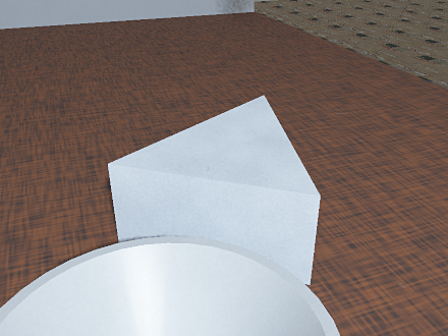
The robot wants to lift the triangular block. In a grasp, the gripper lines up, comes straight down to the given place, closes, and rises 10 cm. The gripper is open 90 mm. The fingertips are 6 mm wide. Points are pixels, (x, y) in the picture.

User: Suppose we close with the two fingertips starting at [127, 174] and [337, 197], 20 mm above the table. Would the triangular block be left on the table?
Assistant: No
